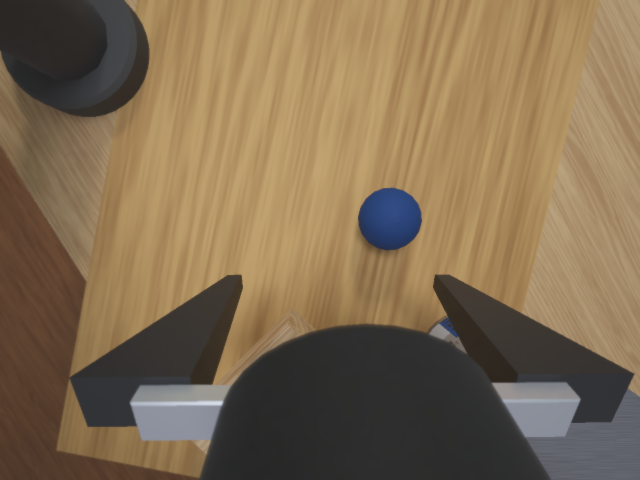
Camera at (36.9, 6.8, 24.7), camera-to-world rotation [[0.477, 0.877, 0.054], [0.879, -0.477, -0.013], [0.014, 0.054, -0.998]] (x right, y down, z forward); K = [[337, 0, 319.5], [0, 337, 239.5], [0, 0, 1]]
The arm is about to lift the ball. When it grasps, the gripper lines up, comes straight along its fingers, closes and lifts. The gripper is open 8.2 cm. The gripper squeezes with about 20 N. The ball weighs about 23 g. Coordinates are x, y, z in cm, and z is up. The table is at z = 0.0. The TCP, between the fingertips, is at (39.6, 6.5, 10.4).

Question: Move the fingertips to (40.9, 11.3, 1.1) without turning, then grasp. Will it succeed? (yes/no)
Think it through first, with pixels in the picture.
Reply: Open fingertips: (340, 241) and (456, 241)
Their height above the table: 1.1 cm
Way in: clear.
The fingers overlap it by 1.9 cm from their tips.
They only catch its edge, so the first finger pushes it aside.
Answer: no

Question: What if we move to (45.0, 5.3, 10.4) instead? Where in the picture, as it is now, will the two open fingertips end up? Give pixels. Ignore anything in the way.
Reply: (279, 403) and (466, 401)

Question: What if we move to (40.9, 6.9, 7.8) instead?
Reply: (273, 291) and (435, 290)
